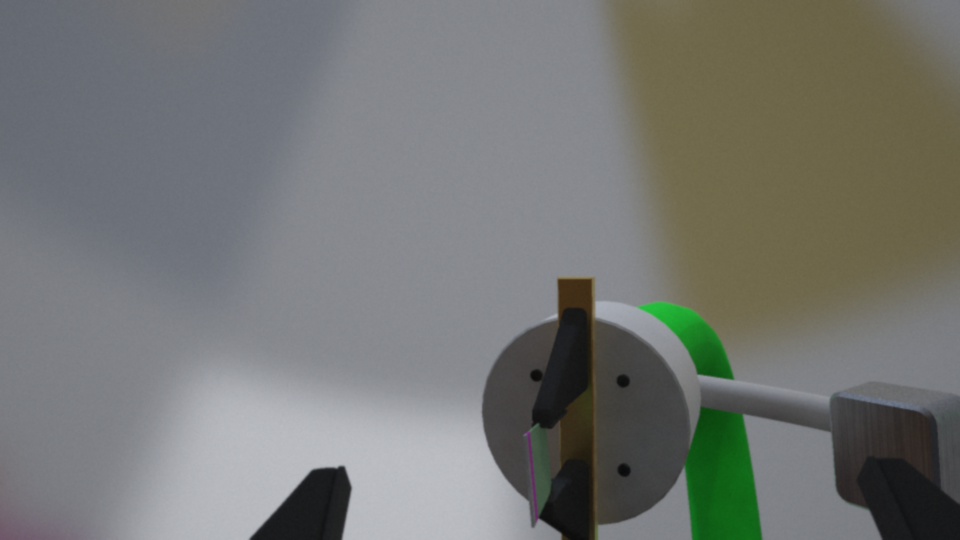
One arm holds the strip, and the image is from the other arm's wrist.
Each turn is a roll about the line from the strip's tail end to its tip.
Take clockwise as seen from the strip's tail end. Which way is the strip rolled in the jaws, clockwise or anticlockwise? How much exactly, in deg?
6 degrees clockwise
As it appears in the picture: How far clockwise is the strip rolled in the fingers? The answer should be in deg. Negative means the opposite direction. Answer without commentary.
-6
